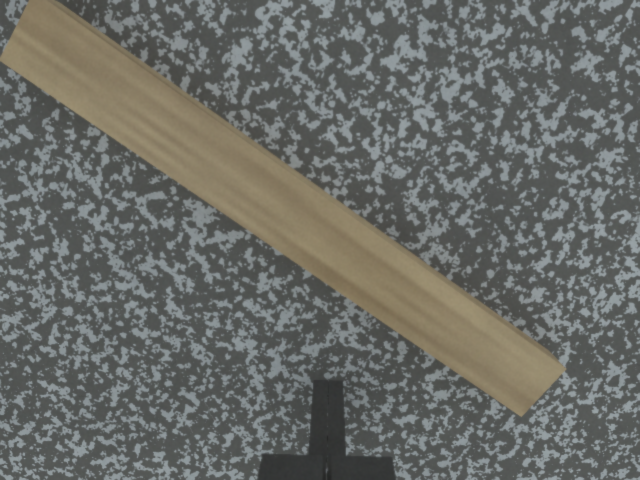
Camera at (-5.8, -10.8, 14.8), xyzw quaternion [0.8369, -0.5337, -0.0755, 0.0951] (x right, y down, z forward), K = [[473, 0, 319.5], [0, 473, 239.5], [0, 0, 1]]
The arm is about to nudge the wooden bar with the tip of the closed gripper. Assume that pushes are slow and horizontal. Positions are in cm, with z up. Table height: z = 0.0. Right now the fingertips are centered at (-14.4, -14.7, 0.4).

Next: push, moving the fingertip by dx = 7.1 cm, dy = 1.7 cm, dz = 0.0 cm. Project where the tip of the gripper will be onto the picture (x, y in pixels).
(376, 199)

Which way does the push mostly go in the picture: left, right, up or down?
up

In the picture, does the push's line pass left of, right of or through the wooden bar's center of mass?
Right of it

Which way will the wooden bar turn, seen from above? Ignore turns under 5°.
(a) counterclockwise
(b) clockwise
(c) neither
a

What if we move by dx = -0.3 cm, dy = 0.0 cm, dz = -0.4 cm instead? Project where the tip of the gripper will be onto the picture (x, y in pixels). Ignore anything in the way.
(324, 407)

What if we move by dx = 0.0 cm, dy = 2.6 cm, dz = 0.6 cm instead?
(254, 385)

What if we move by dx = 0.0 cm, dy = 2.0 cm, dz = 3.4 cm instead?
(259, 450)

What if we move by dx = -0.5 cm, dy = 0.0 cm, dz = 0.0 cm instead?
(321, 418)
